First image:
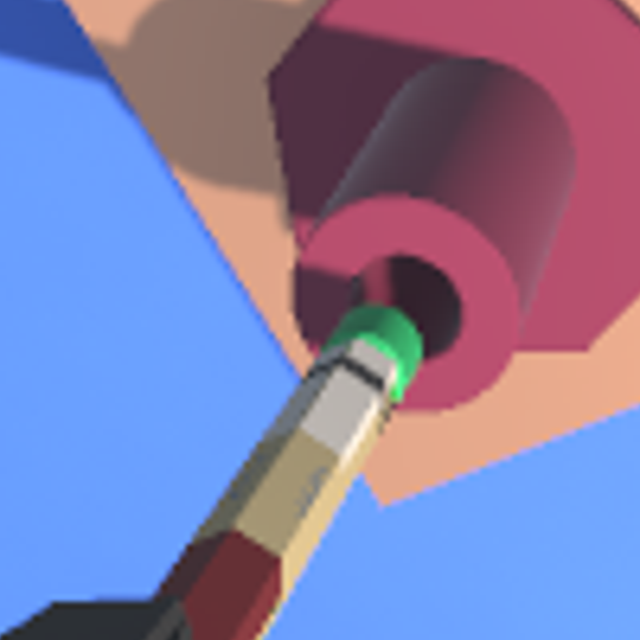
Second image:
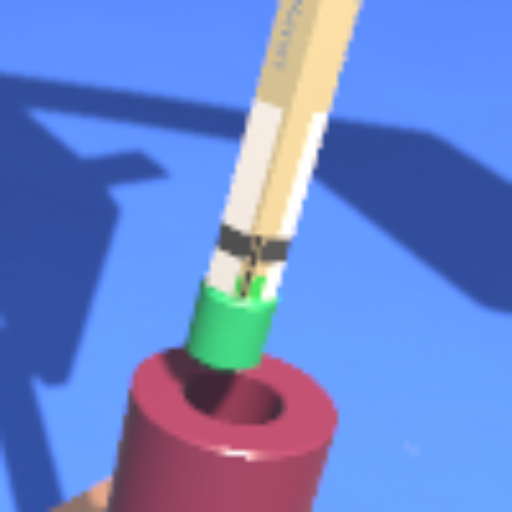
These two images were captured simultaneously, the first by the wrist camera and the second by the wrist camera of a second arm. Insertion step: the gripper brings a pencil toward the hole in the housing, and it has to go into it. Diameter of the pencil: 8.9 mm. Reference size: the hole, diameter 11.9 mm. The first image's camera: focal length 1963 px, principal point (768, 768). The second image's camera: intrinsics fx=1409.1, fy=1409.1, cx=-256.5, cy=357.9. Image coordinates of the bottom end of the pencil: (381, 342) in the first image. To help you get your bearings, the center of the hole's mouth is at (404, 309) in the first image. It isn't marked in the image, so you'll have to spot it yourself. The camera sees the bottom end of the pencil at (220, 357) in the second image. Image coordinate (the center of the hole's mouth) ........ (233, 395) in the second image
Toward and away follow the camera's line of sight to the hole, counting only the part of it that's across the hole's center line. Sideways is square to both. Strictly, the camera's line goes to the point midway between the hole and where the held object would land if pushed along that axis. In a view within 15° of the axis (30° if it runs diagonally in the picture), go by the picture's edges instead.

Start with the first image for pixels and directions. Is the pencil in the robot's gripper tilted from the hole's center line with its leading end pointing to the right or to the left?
Right

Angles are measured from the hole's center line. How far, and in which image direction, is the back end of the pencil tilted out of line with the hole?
2° to the left

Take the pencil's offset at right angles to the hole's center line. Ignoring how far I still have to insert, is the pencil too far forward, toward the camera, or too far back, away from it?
It's too far back.

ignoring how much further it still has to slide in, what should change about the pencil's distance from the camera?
make it closer

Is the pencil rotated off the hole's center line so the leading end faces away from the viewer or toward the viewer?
Away

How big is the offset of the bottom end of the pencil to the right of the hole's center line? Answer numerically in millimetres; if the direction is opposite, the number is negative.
-1

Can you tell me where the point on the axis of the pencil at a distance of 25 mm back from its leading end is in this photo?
(321, 438)

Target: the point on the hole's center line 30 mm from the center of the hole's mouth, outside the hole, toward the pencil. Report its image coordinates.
(342, 438)

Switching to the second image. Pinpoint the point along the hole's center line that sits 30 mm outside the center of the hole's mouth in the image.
(288, 169)

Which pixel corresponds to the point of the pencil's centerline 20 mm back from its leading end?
(262, 206)

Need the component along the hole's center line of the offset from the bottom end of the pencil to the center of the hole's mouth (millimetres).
5

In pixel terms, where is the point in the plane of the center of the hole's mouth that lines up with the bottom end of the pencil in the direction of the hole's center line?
(213, 389)

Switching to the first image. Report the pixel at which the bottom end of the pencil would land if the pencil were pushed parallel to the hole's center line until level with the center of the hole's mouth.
(390, 324)

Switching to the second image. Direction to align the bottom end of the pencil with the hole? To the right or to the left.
Right

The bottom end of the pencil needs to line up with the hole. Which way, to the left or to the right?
Right
